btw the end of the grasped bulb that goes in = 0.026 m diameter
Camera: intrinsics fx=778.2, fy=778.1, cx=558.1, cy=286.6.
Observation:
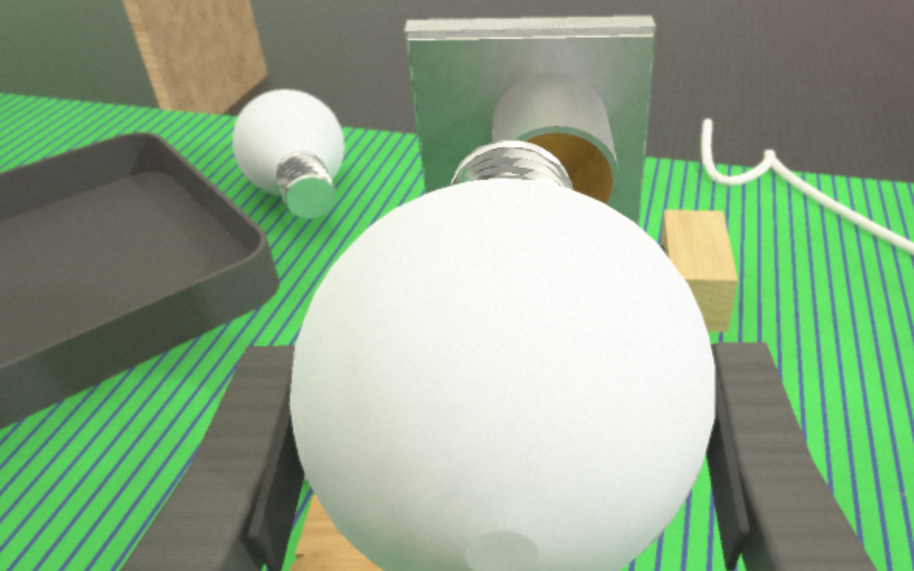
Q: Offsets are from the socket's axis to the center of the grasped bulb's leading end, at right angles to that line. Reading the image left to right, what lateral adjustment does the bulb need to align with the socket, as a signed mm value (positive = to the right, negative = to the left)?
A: +9.7 mm
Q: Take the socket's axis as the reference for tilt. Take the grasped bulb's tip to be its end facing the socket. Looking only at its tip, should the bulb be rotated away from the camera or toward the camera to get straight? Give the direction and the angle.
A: Toward the camera, 6°
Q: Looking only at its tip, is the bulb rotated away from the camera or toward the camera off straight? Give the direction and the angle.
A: Away from the camera, 6°
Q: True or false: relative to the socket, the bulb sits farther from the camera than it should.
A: False
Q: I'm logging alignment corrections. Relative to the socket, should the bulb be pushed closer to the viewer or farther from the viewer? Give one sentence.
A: It should be pushed farther from the viewer.
